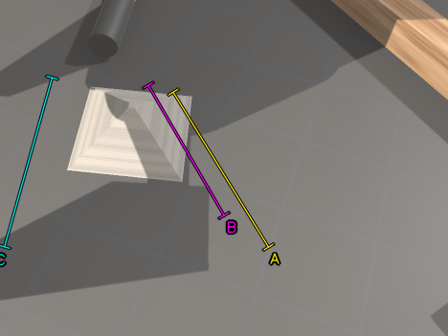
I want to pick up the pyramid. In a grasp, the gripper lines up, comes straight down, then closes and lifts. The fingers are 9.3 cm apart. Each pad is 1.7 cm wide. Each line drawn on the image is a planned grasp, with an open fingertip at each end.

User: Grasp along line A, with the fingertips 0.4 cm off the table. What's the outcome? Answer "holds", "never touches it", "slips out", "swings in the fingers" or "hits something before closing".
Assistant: hits something before closing
